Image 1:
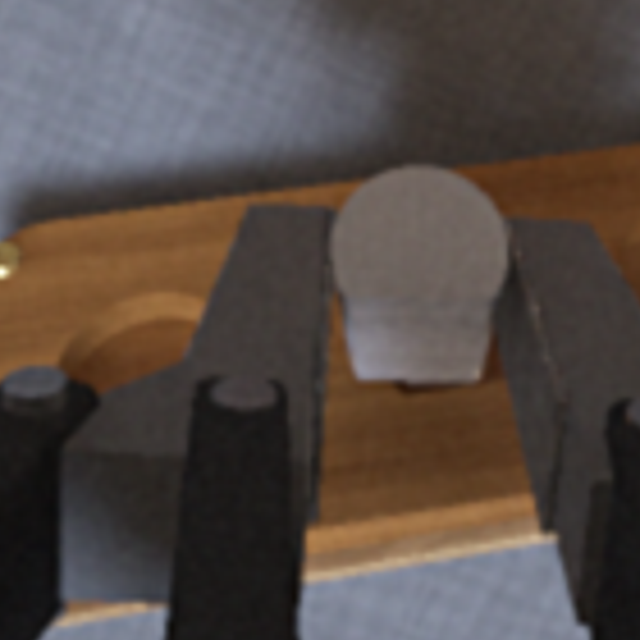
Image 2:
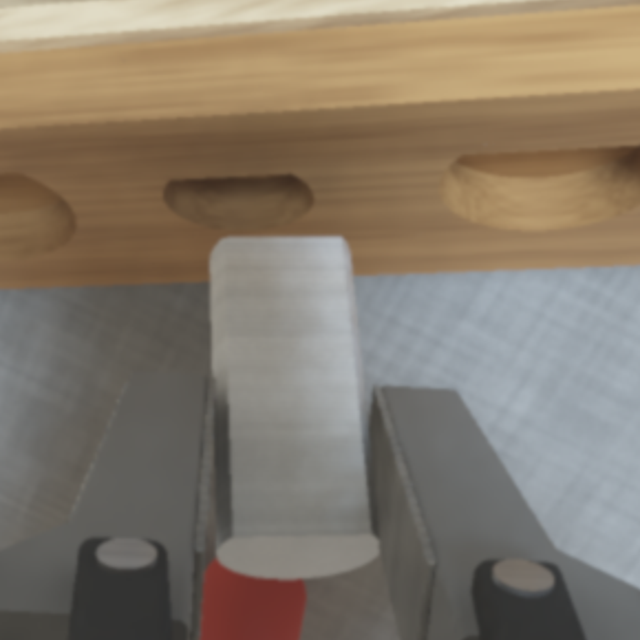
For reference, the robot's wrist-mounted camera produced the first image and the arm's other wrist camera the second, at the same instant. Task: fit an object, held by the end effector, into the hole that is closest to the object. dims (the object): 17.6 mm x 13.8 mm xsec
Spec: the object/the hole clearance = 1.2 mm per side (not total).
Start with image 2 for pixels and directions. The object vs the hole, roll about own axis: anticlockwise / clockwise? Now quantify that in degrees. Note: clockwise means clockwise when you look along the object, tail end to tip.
12° clockwise

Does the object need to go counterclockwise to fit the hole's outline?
Yes

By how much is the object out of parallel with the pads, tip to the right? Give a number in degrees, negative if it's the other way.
-4

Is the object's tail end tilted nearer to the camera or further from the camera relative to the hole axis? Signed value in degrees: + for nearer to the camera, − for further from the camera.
10

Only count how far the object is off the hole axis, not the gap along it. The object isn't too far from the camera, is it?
No, it isn't.

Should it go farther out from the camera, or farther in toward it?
Farther out from the camera, 4 mm.

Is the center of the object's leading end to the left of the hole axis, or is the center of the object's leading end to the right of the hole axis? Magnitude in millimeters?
6 mm right

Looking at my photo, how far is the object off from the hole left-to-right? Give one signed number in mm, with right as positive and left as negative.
+6 mm

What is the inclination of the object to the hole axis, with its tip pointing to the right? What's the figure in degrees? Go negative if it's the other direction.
-4
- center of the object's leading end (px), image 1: (417, 341)
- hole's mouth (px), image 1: (452, 344)
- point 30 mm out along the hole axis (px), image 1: (475, 238)
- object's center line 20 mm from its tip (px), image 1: (418, 297)
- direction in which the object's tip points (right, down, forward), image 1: [0.03, 0.43, 0.90]
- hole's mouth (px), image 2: (238, 198)
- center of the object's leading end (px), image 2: (280, 260)
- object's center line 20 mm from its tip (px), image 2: (289, 404)
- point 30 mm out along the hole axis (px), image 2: (230, 418)
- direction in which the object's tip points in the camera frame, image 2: [-0.03, -0.83, 0.55]
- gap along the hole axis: 11 mm
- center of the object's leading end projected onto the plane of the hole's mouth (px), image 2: (281, 184)
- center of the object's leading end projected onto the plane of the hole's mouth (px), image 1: (412, 373)

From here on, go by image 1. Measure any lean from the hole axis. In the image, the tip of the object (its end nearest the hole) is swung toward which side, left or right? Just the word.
right

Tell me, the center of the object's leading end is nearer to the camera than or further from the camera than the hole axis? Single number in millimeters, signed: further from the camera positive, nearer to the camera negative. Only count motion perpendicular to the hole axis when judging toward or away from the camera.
-5

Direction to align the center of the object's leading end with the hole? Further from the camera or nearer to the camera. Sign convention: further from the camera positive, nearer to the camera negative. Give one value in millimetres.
5
